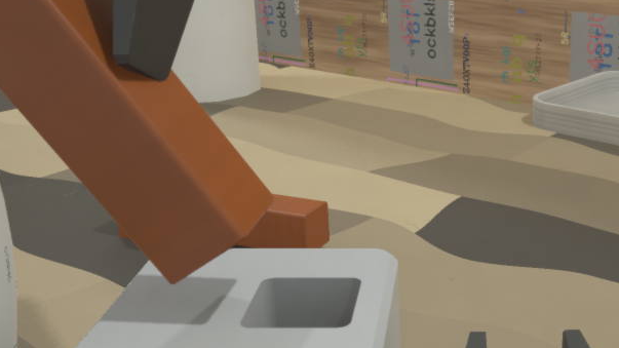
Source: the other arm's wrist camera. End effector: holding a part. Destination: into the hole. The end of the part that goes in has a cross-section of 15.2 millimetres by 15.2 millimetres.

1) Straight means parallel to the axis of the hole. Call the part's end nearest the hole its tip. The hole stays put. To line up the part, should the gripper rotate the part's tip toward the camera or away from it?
Rotate the tip 11° away from the camera.
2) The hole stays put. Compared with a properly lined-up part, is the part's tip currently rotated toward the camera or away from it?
The tip is rotated 11° toward the camera.
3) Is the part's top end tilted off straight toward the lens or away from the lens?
Away from the lens, 11 degrees.
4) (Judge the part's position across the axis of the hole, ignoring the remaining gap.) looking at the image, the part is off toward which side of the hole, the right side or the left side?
the left side
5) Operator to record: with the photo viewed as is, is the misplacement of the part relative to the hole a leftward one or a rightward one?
Leftward
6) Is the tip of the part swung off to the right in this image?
Yes.
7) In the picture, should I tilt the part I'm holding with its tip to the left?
Yes
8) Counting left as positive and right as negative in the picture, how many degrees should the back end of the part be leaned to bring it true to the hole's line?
-33°
